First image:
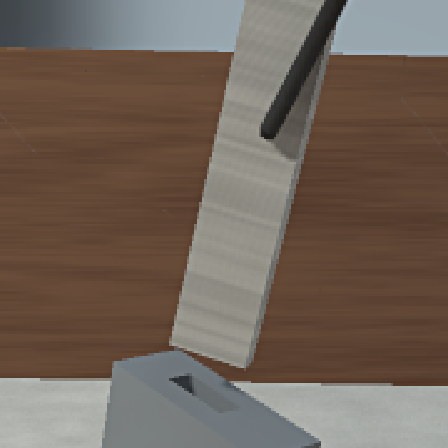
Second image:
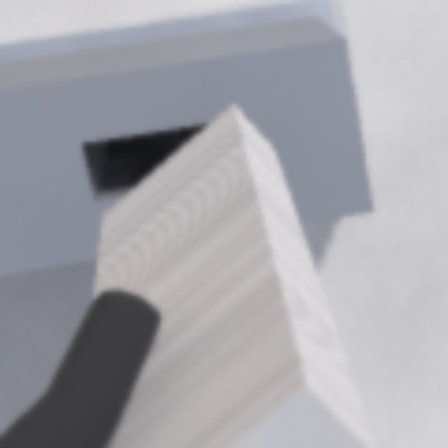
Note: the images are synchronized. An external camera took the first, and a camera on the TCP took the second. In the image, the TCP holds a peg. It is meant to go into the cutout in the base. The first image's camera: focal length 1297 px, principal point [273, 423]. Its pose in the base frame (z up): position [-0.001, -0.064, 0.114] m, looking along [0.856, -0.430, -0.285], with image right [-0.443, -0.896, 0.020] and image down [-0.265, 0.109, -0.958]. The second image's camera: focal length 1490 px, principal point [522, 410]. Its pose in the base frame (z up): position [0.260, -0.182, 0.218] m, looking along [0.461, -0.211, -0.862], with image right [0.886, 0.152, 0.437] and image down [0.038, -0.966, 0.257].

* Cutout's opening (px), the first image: [204, 393]
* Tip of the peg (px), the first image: [211, 352]
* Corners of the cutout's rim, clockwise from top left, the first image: [168, 378], [190, 374], [241, 408], [219, 413]
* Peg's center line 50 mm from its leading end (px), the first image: [253, 171]
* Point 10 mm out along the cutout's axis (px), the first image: [210, 359]
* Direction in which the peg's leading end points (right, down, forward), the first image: [-0.23, 0.89, 0.39]
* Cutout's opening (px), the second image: [171, 159]
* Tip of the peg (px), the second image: [189, 182]
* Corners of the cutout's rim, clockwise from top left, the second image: [81, 143], [248, 116], [259, 175], [94, 202]
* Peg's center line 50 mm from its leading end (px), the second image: [201, 308]
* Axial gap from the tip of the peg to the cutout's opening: 11 mm
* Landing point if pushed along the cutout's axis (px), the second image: [188, 168]
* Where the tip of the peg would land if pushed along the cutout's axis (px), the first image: [204, 389]
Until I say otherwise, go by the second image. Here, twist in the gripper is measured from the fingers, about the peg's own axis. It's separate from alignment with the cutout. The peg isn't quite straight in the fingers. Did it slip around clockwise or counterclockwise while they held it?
It slipped around clockwise, 8.5 degrees.
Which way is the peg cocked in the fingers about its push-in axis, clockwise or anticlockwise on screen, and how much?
clockwise, 8.5°
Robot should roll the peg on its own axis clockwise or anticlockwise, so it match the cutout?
clockwise
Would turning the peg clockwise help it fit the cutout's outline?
Yes.
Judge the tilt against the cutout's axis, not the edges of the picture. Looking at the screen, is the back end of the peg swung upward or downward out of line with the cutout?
downward
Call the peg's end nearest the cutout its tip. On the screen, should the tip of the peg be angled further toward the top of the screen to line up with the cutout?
No
